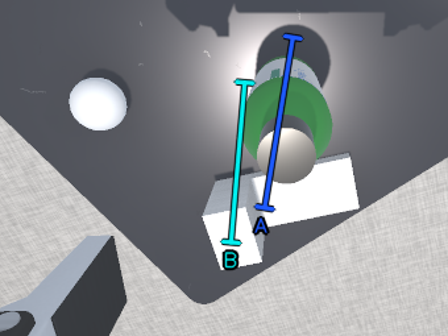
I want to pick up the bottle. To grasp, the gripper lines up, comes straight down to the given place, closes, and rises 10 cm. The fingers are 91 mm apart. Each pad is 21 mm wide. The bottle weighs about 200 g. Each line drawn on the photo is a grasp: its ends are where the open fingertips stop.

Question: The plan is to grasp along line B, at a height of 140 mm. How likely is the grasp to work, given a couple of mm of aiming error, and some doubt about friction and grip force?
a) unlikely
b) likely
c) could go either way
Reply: a
